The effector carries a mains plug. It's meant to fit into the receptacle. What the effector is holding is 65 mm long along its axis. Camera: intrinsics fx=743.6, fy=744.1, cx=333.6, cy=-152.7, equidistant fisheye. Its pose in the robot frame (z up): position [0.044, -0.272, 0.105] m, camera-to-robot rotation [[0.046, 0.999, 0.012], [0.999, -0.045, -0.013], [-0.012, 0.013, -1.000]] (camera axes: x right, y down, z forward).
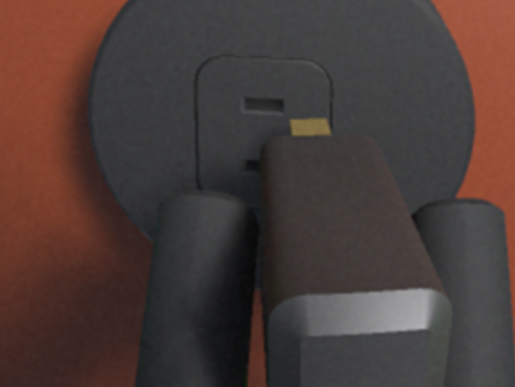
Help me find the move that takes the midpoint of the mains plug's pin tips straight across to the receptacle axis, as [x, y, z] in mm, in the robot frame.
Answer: [-0.7, -8.6, 0.0]
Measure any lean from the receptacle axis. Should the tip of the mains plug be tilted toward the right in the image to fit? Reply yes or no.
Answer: yes
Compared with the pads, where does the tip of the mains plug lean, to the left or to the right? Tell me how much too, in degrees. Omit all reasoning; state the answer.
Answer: Left, 7 deg
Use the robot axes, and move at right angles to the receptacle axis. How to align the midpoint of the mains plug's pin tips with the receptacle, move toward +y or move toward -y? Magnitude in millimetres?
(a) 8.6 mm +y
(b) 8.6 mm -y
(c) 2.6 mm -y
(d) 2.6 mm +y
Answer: b
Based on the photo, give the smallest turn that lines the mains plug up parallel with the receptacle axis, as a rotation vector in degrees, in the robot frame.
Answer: [7, 0, 0]
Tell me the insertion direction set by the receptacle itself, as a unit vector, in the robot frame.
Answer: [0.00, 0.00, -1.00]
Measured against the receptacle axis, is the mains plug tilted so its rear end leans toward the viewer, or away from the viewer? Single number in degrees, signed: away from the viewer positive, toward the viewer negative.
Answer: -2
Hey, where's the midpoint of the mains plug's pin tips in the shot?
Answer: [307, 155]
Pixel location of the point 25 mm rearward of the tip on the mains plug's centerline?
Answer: [321, 222]
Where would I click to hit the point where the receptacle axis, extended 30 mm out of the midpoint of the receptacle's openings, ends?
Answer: [241, 213]
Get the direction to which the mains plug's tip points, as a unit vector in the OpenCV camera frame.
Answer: [-0.11, -0.01, 0.99]
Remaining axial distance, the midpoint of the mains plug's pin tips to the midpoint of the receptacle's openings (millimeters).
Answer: 6.9 mm
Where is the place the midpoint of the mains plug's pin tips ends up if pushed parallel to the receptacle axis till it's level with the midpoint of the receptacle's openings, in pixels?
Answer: [309, 139]
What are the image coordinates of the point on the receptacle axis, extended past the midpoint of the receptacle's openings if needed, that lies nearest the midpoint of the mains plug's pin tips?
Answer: [258, 152]
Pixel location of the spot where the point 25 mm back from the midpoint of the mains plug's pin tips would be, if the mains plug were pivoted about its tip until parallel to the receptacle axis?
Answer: [299, 223]
